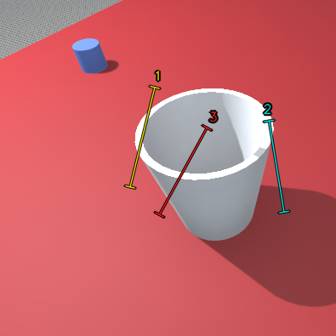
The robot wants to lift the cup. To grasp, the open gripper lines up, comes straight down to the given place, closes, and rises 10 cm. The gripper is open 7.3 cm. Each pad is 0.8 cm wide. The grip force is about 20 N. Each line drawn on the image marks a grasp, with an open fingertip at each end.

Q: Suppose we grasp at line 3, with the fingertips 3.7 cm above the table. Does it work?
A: Yes.
